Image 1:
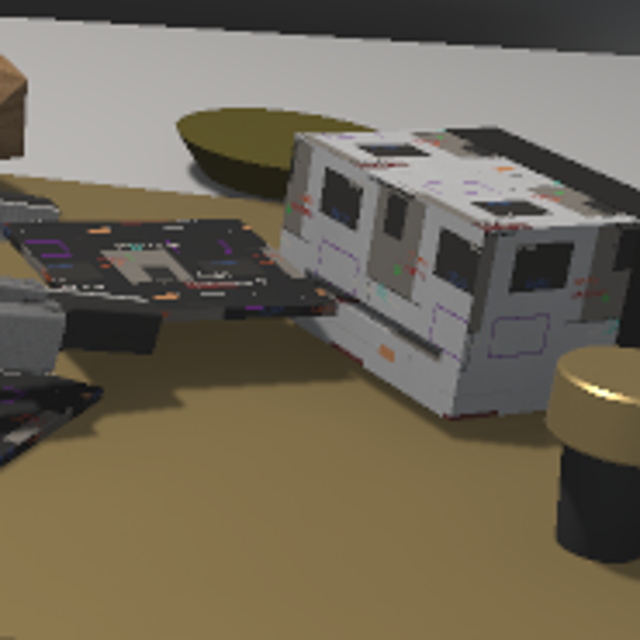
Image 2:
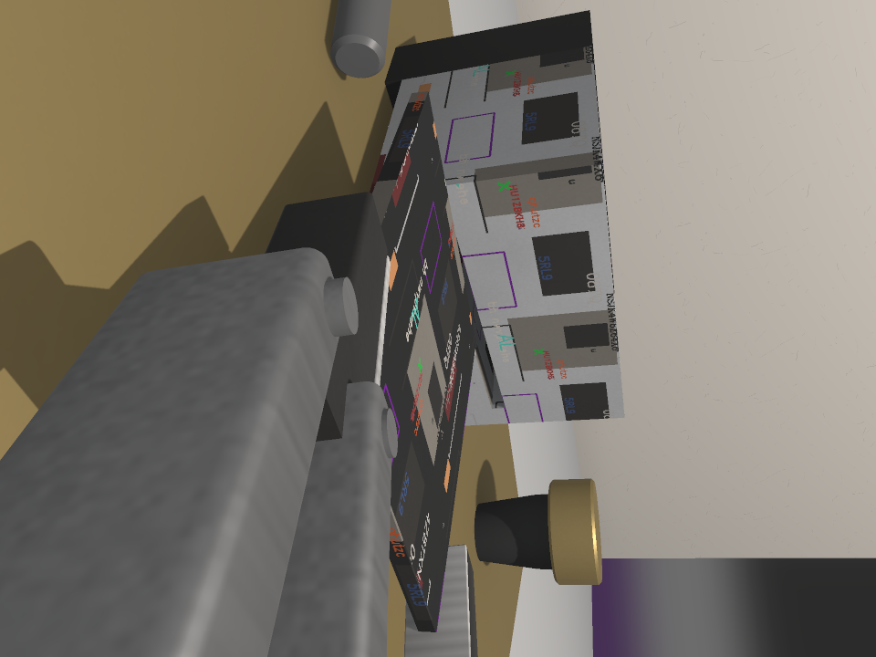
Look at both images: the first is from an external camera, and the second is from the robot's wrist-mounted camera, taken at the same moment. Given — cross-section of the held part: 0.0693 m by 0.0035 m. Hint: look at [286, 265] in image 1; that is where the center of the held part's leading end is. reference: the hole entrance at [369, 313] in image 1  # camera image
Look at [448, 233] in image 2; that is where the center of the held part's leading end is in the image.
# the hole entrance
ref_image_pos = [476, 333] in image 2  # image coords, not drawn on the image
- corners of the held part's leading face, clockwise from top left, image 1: [240, 219], [339, 304], [336, 315], [238, 230]
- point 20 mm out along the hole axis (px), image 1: [312, 318]
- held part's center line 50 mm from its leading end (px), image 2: [415, 385]
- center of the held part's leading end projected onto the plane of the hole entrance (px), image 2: [449, 223]
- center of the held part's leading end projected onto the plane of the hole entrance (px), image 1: [297, 264]
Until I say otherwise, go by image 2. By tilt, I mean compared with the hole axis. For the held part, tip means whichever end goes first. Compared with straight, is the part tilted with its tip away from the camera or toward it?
It's tilted with its tip away from the camera.
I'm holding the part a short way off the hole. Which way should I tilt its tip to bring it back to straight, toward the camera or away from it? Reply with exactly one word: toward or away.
toward
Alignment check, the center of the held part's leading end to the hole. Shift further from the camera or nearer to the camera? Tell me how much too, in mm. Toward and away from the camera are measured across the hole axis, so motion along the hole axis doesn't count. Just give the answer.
further, 38.2 mm
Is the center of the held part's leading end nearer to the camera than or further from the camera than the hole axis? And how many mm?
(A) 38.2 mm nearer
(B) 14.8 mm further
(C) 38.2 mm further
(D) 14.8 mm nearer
A
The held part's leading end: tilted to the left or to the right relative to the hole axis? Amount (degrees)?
right, 1.7 deg
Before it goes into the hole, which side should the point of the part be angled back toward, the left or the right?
It should be angled back toward the left.
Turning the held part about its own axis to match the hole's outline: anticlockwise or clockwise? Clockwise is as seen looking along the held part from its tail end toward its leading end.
anticlockwise
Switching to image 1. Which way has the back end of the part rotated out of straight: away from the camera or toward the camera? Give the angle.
Away from the camera, 5.8°
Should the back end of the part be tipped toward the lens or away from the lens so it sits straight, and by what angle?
Toward the lens, 5.8°
